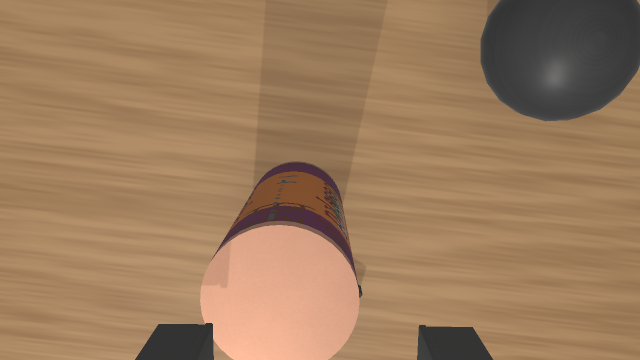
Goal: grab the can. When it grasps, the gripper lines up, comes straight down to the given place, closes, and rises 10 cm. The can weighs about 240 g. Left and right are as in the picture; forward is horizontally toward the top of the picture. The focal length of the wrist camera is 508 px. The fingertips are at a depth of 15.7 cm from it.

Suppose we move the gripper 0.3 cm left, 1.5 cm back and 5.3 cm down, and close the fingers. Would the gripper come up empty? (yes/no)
yes

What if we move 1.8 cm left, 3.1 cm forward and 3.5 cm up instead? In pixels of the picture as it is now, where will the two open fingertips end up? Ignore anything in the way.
(97, 301) and (372, 304)

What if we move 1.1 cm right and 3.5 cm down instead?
(261, 299) and (428, 301)

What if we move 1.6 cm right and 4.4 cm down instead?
(278, 289) and (437, 291)

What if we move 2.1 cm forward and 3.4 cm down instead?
(230, 246) and (401, 248)

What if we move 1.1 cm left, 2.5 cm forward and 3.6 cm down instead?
(201, 235) and (371, 236)

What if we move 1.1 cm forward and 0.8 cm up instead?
(206, 327) and (424, 329)
